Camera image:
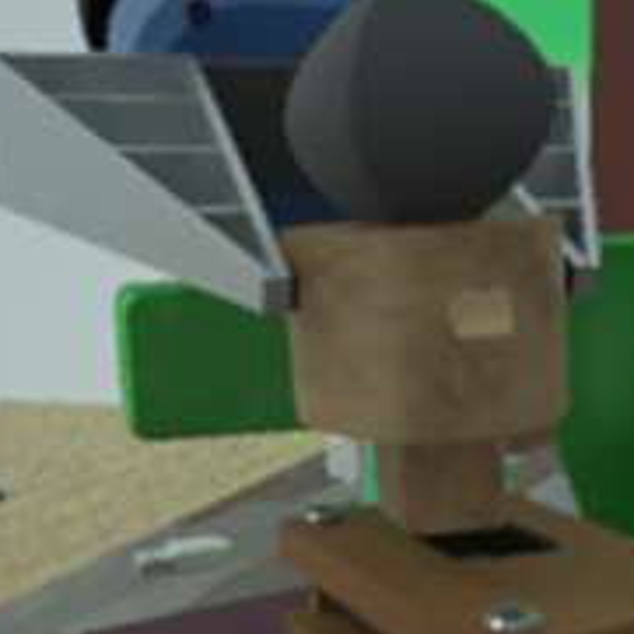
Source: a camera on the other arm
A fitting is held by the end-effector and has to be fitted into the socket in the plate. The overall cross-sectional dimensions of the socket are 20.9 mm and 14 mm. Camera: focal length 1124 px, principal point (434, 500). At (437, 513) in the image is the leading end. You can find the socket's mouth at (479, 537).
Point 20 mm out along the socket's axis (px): (475, 400)
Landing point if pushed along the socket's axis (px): (438, 546)
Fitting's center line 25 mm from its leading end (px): (425, 335)
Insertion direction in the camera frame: [0.04, 0.96, 0.26]
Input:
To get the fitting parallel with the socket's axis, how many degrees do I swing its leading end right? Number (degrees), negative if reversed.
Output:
-2
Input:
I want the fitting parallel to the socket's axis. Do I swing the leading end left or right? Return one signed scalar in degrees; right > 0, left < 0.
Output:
-2
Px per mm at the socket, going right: 6.9
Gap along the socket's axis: 4.8 mm
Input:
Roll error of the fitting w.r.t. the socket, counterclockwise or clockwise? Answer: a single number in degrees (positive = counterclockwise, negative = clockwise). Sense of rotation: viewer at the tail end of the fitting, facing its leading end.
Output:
-10
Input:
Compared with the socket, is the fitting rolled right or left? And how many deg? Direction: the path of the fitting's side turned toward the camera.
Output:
10° left
